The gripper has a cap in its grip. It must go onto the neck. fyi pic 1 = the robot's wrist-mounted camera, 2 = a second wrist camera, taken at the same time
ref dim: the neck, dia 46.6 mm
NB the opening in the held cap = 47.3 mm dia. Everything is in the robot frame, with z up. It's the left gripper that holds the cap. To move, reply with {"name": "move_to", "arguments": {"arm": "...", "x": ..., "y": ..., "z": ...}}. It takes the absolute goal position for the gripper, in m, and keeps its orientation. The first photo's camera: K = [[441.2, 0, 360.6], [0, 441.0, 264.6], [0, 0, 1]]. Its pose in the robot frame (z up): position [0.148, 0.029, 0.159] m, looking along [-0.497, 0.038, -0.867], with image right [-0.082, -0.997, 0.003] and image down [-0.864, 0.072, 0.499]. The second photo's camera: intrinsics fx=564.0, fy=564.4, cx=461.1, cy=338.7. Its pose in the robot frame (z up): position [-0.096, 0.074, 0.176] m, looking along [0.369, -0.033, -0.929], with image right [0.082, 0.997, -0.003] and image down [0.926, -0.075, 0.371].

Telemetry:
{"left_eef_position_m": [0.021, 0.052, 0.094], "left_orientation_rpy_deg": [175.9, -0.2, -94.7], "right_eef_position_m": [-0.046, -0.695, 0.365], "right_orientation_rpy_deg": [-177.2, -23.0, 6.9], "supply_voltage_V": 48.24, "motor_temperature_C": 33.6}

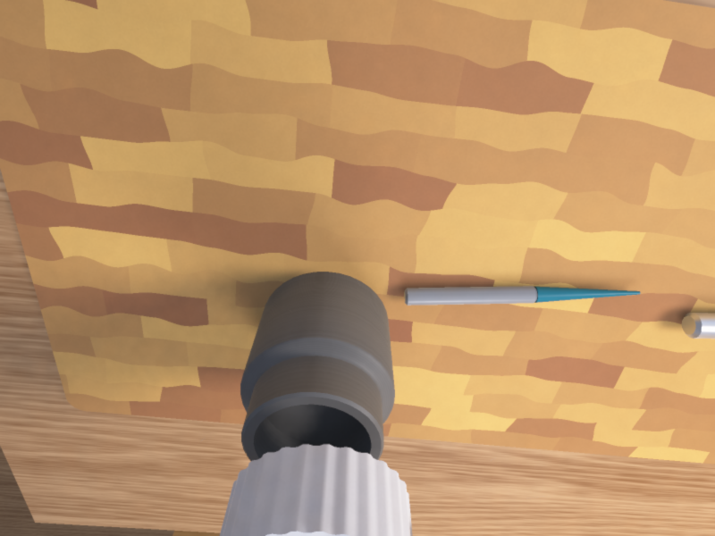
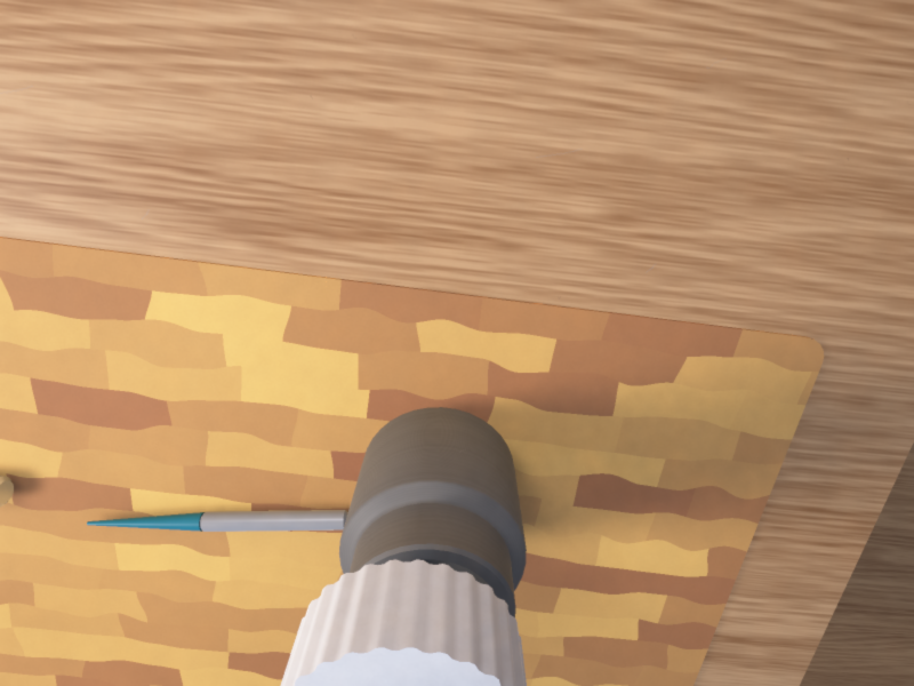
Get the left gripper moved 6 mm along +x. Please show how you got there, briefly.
Now at [0.021, 0.052, 0.094]
Move by [0.006, 0.000, 0.000]
x: 0.021 + 0.006 = 0.027
y: 0.052 + 0.000 = 0.052
z: 0.094 + 0.000 = 0.094
So: {"name": "move_to", "arguments": {"arm": "left", "x": 0.027, "y": 0.052, "z": 0.094}}
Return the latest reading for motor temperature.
33.6 C
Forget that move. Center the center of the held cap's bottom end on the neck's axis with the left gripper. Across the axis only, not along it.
{"name": "move_to", "arguments": {"arm": "left", "x": 0.027, "y": 0.055, "z": 0.094}}
